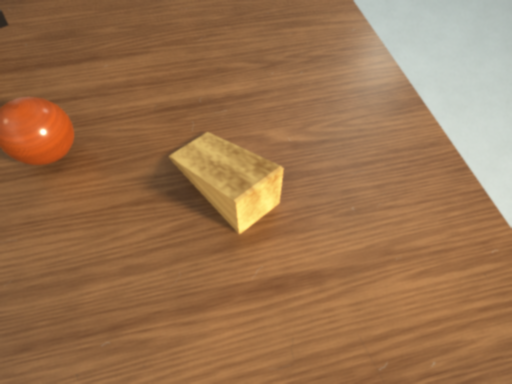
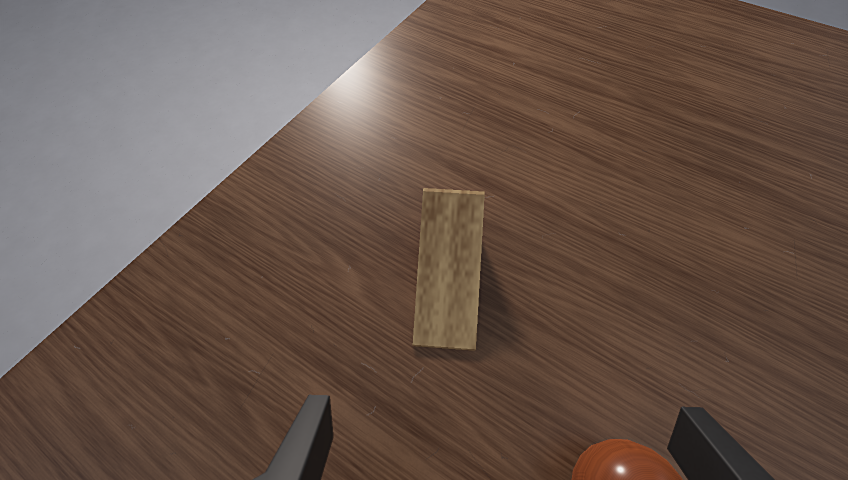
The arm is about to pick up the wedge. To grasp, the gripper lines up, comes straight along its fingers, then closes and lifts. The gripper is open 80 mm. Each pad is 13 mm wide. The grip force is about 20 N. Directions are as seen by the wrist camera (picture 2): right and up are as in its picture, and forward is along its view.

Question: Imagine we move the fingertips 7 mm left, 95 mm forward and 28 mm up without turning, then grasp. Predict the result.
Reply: The fingers miss it, and close on air.

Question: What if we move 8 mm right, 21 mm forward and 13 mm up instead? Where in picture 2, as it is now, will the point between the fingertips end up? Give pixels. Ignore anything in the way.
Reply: [512, 343]

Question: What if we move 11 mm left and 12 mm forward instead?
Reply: [451, 400]

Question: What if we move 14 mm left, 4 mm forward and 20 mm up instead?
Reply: [439, 335]

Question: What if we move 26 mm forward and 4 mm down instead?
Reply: [483, 393]

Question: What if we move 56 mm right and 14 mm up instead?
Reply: [738, 363]

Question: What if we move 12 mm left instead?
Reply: [448, 422]

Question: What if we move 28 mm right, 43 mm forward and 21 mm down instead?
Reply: [556, 421]

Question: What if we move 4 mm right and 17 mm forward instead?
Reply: [502, 392]
